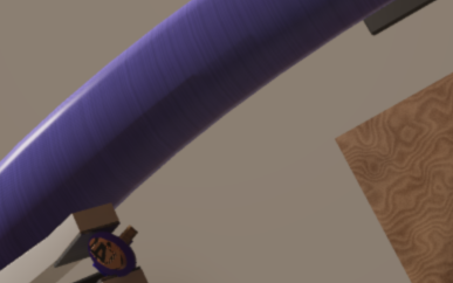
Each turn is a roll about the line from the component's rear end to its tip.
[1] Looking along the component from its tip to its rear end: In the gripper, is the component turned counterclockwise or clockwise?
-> Counterclockwise
